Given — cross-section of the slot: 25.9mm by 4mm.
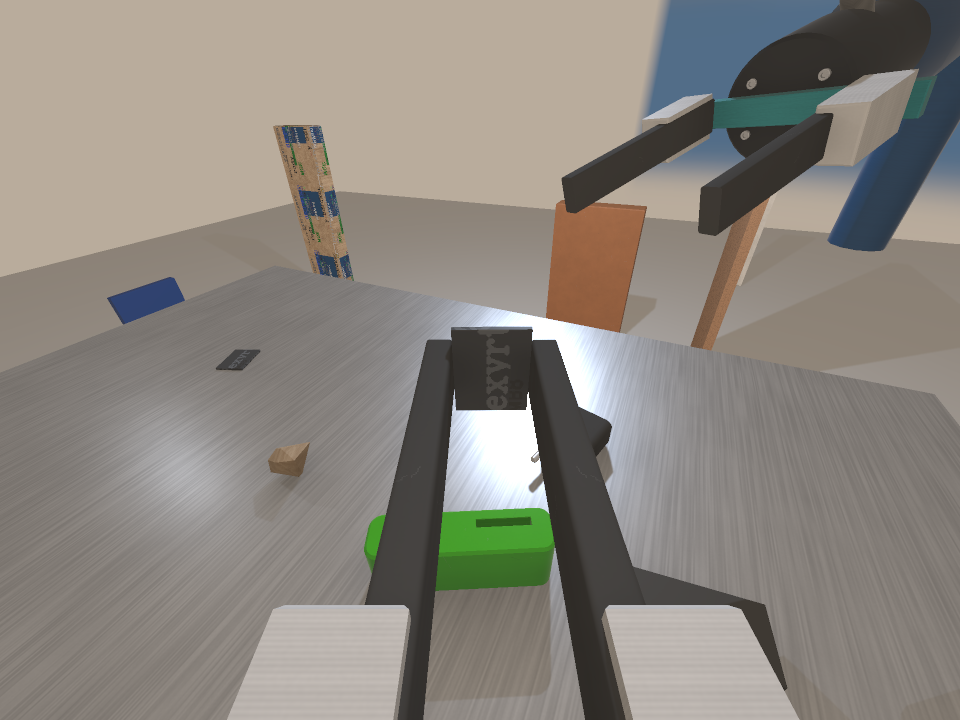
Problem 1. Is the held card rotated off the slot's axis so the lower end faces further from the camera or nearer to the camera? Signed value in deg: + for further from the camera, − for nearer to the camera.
+1

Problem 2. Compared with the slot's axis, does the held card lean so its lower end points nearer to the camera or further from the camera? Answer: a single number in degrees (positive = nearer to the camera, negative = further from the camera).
-1

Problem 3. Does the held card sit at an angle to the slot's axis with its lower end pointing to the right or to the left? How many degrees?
0°

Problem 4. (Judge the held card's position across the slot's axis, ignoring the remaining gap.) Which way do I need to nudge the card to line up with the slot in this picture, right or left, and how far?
Right, 5.7 mm

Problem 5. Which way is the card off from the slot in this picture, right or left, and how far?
Left, 5.7 mm

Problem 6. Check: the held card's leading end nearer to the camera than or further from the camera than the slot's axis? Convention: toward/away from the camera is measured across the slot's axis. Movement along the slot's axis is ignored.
Nearer

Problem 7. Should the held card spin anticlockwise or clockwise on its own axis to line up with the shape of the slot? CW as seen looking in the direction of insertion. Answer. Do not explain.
Anticlockwise

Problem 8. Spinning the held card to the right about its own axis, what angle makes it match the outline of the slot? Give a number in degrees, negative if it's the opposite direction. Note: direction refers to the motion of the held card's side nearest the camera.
+2
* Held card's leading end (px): (491, 408)
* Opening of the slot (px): (503, 521)
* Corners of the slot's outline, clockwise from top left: (476, 519), (530, 516), (531, 524), (476, 527)
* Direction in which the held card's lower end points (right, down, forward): [0.01, 0.82, 0.58]
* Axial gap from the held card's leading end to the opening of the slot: 75.9 mm
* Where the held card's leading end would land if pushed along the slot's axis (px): (491, 535)
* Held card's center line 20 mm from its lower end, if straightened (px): (491, 360)
